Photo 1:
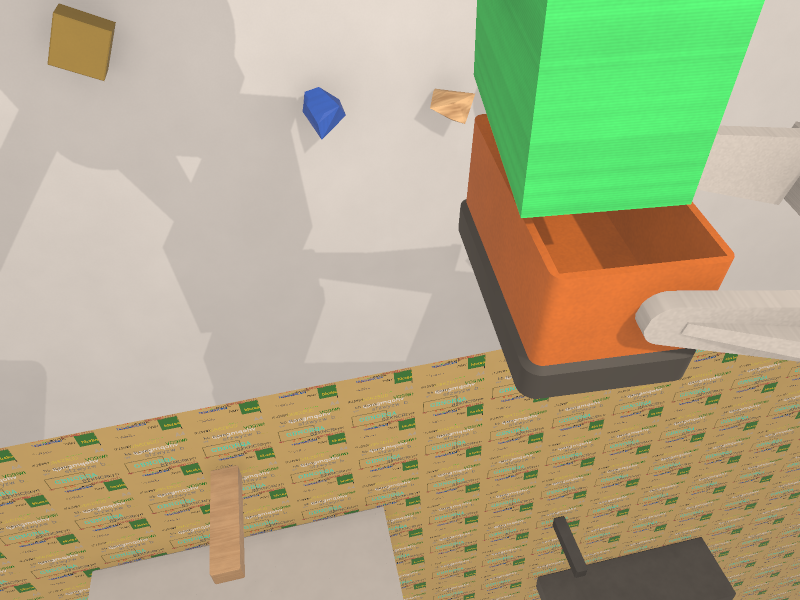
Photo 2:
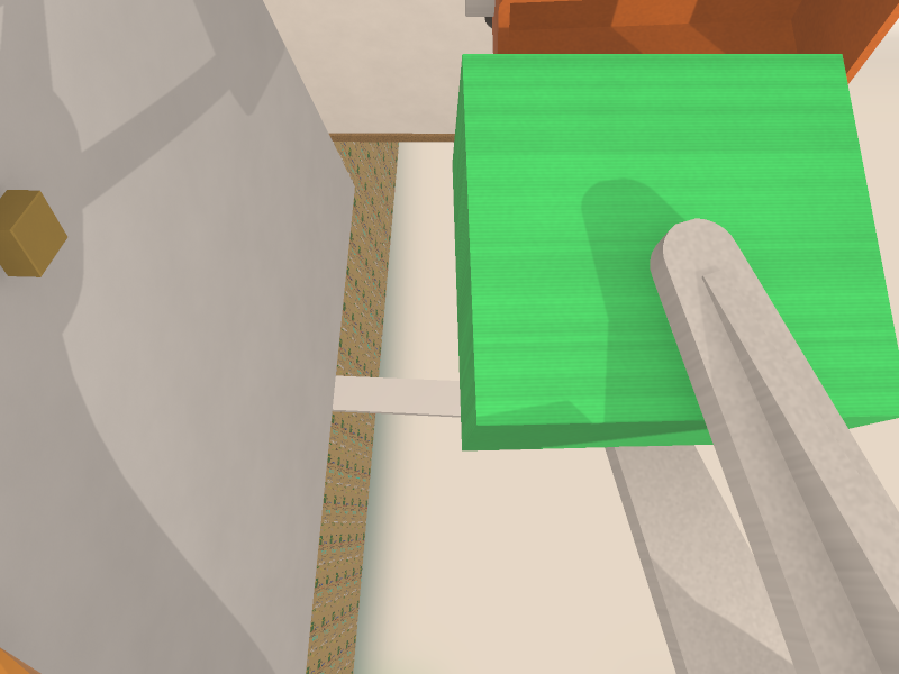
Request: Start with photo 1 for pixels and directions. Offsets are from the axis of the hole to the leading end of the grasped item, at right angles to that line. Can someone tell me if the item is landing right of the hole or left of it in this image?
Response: It's landing left of it.
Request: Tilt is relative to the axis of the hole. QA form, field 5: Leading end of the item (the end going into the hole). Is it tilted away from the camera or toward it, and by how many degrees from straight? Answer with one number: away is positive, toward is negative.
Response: 2.4°
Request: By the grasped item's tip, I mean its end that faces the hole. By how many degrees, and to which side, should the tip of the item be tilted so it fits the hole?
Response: 2.3° to the left
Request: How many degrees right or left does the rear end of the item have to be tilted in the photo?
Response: 2.3° right.
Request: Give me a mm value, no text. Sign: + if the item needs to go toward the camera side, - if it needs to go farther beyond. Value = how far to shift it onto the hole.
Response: 7.0
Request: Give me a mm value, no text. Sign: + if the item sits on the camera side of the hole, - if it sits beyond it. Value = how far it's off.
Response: -7.0
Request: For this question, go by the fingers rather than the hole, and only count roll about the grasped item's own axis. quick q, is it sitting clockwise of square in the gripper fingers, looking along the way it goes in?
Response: no
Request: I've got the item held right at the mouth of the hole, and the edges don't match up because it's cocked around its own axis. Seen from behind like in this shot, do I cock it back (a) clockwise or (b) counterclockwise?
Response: b
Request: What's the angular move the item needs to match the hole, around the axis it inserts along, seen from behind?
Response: 4.9 degrees counterclockwise
